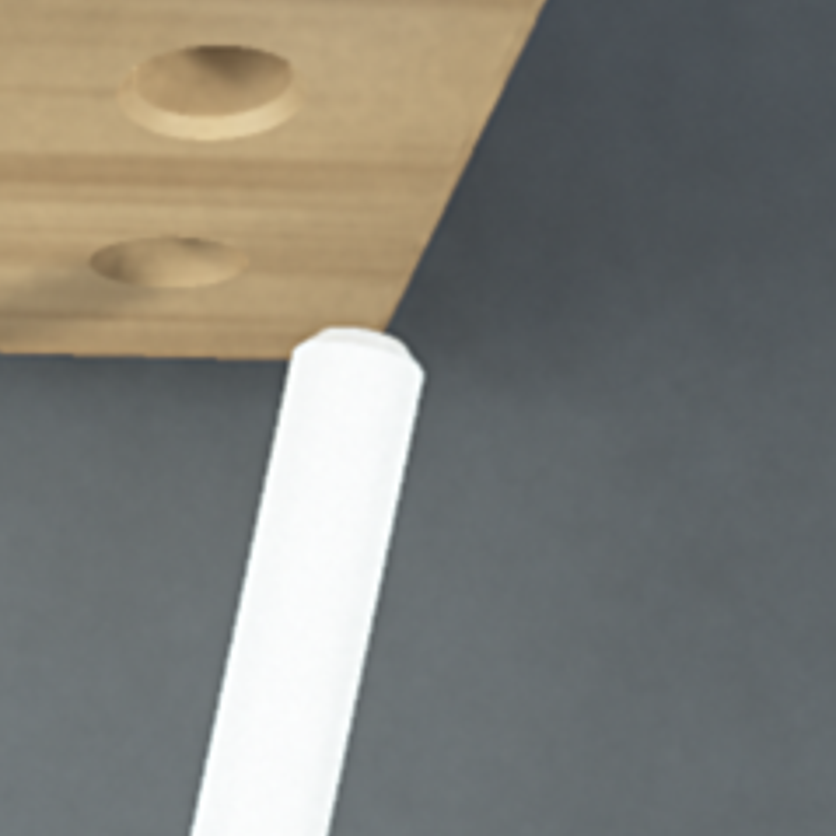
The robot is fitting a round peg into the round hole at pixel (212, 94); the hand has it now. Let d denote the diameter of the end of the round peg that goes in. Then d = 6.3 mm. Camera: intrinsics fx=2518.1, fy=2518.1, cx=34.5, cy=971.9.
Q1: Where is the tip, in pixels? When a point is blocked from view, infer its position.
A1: (362, 342)
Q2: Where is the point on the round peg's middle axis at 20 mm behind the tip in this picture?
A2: (278, 745)
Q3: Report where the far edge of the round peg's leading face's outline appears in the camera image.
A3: (362, 354)
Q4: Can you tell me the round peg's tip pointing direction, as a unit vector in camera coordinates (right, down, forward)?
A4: [0.21, -0.98, 0.02]
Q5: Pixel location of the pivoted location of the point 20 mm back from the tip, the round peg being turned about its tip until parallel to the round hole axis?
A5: (370, 745)
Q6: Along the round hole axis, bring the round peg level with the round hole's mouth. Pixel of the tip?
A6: (360, 198)
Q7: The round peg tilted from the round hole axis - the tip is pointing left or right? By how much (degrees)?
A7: right, 13°
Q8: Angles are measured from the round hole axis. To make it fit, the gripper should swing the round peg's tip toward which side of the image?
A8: Left
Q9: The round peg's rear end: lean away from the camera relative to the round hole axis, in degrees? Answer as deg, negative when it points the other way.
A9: 6
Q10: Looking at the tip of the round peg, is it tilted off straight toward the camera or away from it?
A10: Toward
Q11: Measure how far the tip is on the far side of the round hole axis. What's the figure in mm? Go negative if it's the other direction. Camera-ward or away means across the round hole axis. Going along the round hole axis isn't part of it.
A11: 11.1
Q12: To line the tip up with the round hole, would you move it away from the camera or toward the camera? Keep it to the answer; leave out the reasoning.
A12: toward
